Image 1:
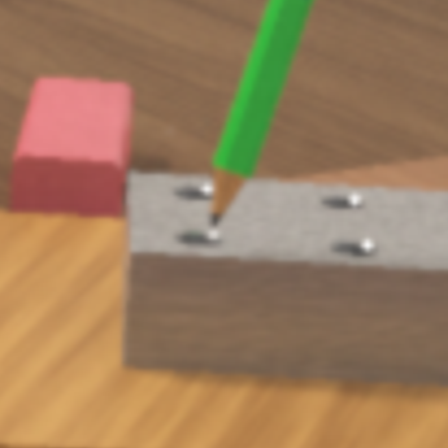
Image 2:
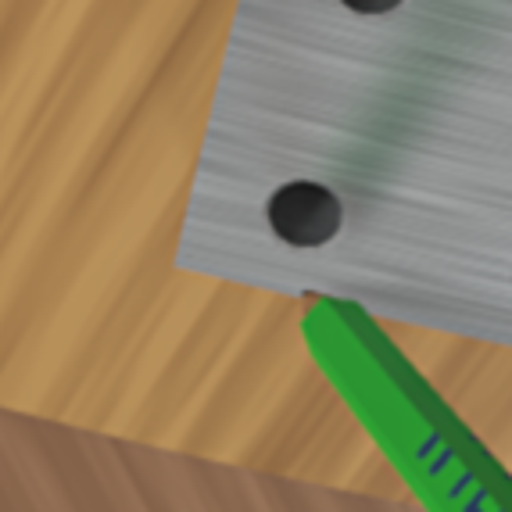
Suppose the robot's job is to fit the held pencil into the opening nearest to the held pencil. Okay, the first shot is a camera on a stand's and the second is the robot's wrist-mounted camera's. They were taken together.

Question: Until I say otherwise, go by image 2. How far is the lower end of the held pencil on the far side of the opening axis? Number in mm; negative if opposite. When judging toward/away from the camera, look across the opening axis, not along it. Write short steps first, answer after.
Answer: Image 2: leading end at [305, 292], opening at [305, 217]
Image 1: leading end at [212, 228], opening at [199, 238]
Let g be the gap along the axis, d the offset away from image 2's camera, and s the offset to the right in image 2
s ≈ 1.0 mm
In image 2 it looks 9.3 mm out along the axis: 0.46 g + 0.89 d = 9.3
In image 1 it looks 2.3 mm out along the axis: 0.95 g - 0.3 d + 0.06 s = 2.3
Solving: g = 4.9 mm, d = 7.9 mm
=> 7.9
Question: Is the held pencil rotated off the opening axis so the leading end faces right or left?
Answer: left
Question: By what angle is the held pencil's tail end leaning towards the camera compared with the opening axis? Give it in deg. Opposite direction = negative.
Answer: 11
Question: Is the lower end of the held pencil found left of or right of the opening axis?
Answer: right
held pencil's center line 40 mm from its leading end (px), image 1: [275, 46]
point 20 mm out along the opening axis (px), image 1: [206, 147]
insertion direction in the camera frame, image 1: [-0.08, 0.95, 0.32]
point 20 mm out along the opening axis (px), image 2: [296, 296]
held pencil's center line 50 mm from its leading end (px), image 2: [441, 460]
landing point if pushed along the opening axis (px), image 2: [307, 273]
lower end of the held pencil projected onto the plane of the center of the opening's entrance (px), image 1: [210, 250]
